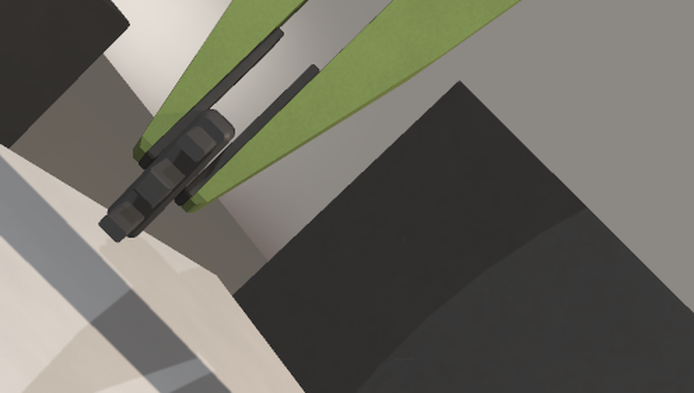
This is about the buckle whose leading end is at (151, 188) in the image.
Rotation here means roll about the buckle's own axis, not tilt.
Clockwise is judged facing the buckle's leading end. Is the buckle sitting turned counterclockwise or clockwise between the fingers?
counterclockwise
